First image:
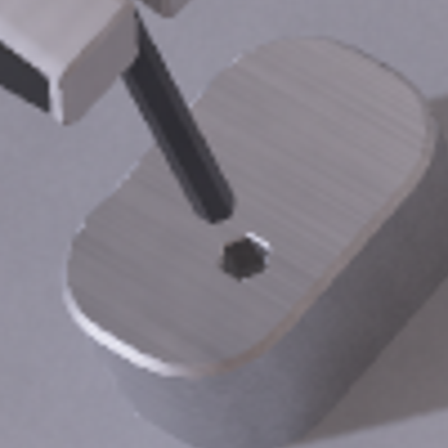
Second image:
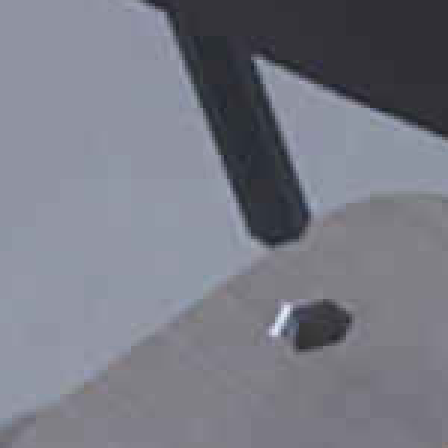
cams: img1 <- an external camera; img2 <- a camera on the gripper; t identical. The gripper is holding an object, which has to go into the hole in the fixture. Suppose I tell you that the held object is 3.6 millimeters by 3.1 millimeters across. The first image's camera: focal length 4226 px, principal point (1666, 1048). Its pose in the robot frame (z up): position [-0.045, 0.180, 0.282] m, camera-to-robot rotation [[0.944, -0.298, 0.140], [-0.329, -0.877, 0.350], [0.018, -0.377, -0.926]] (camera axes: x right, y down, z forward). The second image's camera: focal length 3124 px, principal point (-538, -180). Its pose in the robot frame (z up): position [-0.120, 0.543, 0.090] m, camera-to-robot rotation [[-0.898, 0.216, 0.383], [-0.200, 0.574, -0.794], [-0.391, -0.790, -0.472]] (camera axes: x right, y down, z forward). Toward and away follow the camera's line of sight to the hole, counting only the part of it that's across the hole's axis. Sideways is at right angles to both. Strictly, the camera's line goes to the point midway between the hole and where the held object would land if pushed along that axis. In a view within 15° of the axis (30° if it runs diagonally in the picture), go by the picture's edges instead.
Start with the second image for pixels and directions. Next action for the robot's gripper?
It's lined up and straight, so push it straight in.
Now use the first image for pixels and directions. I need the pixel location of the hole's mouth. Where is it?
(243, 257)
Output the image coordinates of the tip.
(216, 208)
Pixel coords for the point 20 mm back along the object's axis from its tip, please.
(142, 70)
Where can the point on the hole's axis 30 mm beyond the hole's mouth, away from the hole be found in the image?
(134, 51)
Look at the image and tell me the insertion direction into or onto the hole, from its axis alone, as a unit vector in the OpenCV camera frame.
[-0.02, 0.38, 0.93]
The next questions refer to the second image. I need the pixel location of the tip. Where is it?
(281, 228)
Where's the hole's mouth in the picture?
(314, 322)
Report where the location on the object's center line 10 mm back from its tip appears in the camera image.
(231, 93)
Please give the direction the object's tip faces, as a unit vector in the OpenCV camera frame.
[0.39, 0.79, 0.47]
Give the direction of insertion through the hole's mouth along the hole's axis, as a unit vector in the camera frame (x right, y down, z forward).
[0.39, 0.79, 0.47]
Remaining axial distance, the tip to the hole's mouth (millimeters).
7 mm
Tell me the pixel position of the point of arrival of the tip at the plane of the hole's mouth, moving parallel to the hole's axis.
(316, 324)
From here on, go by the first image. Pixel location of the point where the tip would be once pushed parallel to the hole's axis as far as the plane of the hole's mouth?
(242, 256)
